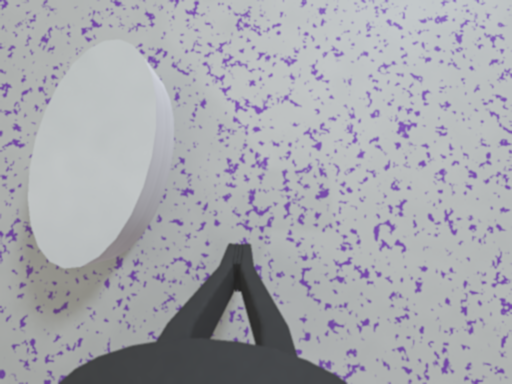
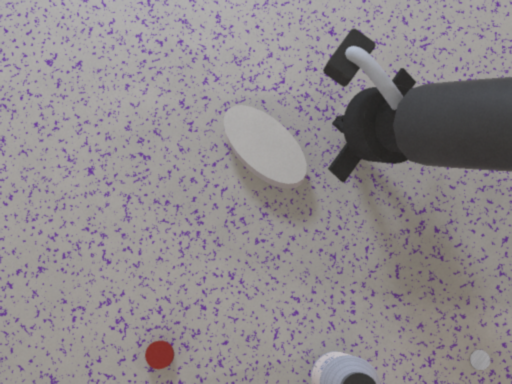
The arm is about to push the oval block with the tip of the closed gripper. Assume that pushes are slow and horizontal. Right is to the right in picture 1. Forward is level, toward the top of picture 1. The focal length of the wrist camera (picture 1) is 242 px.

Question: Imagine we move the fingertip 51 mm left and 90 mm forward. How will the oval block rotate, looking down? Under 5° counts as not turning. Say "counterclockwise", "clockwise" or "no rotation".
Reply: counterclockwise
